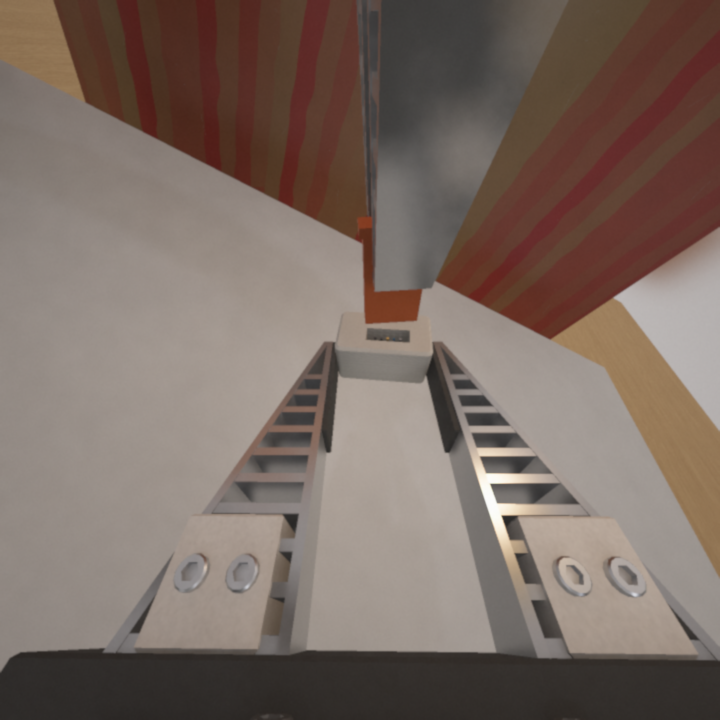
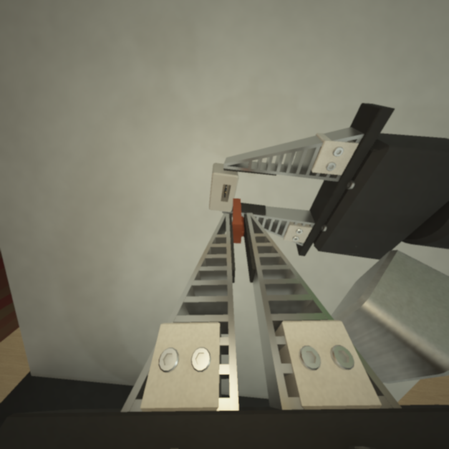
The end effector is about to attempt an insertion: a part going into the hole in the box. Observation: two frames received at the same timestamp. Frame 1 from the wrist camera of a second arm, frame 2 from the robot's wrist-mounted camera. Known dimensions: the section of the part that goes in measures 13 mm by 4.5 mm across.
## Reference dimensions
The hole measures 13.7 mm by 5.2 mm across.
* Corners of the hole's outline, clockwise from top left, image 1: (367, 327), (410, 330), (410, 342), (365, 339)
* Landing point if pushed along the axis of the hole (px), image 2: (235, 194)
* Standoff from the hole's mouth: 14 mm
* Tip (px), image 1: (390, 317)
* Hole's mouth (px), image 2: (225, 193)

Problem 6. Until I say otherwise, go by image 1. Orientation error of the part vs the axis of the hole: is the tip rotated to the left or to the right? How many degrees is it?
1° right
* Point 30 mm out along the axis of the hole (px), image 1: (396, 243)
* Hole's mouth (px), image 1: (388, 335)
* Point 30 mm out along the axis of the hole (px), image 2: (226, 223)
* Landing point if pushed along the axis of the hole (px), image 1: (387, 351)

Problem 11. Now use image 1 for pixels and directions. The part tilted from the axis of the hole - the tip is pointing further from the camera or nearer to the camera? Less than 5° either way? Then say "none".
none
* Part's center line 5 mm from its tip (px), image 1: (391, 301)
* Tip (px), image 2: (236, 206)
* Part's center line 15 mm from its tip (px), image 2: (236, 223)

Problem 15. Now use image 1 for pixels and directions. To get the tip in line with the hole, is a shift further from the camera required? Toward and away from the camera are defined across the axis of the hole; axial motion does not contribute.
Yes

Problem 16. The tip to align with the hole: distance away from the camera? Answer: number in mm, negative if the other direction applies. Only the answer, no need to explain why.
7
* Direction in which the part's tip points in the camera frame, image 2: [0.04, -0.69, 0.72]

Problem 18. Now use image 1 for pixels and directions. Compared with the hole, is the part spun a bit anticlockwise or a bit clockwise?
anticlockwise

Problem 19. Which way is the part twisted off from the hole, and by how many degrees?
Counterclockwise, 9°

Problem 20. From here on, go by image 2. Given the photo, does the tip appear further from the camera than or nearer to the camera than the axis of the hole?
Further

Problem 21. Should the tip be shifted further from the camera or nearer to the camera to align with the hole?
Nearer
